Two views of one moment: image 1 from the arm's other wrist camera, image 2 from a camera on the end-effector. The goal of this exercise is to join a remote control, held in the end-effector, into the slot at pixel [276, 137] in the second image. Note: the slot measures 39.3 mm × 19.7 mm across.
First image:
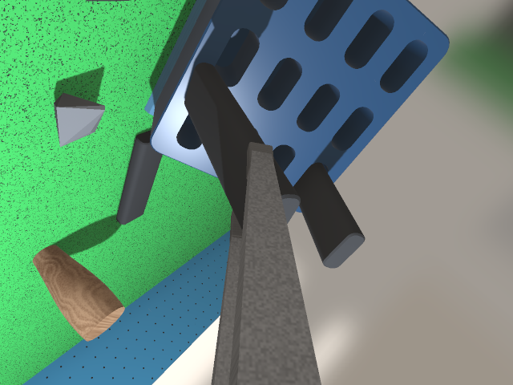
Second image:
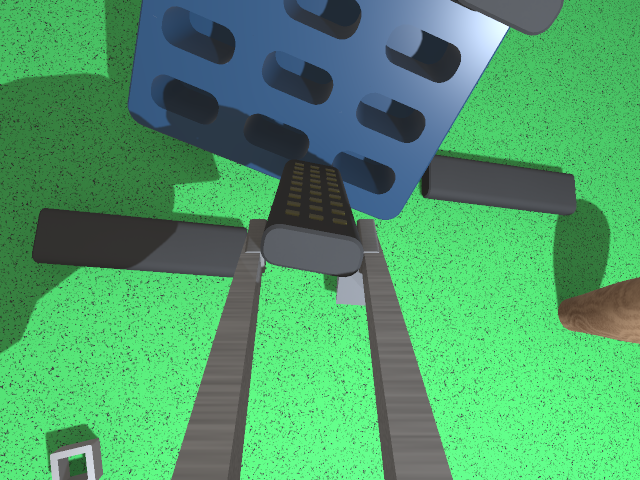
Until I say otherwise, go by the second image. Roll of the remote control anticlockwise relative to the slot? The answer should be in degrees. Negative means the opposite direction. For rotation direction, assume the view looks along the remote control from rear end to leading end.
+11.0

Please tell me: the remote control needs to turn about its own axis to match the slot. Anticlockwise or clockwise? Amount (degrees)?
clockwise, 11.0 degrees

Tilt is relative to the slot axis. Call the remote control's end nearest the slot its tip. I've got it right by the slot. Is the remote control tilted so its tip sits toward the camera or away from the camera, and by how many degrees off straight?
Tip away from the camera, 14.8°

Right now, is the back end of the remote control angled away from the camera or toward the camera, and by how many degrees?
Toward the camera, 14.8 degrees

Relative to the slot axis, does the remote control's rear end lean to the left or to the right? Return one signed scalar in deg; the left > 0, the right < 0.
-1.0

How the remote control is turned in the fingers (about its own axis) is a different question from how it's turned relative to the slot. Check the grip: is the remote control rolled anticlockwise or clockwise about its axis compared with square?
clockwise

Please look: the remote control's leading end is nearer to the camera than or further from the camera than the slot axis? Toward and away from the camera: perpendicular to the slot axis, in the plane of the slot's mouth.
further

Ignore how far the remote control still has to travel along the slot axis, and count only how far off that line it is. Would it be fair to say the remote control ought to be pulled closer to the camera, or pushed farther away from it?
pulled

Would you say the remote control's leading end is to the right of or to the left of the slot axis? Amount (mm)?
right, 27.0 mm

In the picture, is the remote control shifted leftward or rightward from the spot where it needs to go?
It's shifted rightward.
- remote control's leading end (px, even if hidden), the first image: (199, 86)
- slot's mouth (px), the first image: (235, 59)
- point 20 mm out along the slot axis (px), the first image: (239, 68)
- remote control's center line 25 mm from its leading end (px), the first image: (209, 105)
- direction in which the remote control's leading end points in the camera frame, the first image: [-0.35, -0.68, 0.65]
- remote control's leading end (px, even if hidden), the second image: (312, 175)
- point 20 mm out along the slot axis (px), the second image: (270, 150)
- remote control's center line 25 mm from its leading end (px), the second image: (312, 184)
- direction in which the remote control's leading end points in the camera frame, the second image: [0.00, -0.35, 0.94]
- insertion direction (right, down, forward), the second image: [0.10, -0.56, 0.82]
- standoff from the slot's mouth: 2.4 mm
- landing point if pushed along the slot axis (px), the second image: (312, 173)
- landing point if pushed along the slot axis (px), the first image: (199, 85)
